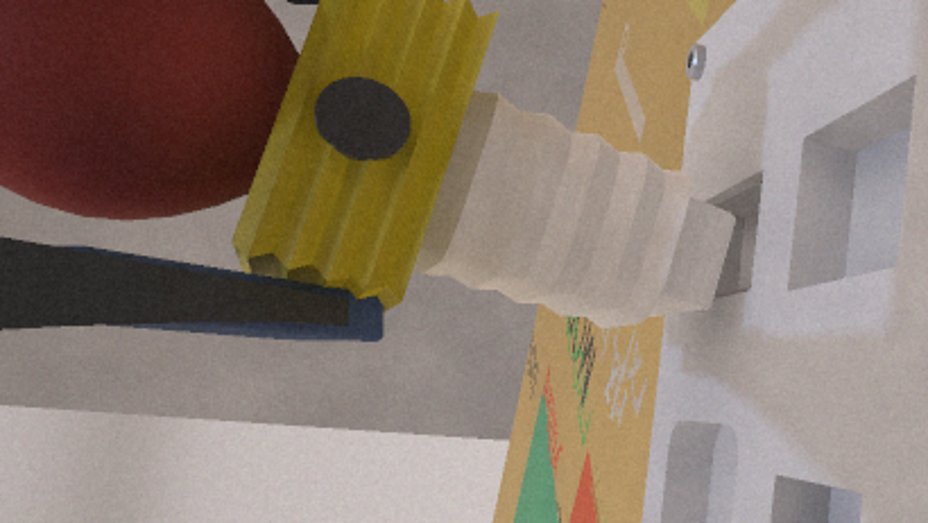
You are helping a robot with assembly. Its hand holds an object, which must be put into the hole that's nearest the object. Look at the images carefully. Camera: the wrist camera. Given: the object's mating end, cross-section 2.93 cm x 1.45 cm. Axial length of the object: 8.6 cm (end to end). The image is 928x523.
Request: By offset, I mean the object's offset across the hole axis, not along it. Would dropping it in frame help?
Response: No
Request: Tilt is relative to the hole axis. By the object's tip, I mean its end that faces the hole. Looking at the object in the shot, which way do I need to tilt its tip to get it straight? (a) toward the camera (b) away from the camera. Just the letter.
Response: a
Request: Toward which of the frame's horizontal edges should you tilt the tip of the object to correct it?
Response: Toward the top edge
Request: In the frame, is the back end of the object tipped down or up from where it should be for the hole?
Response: up
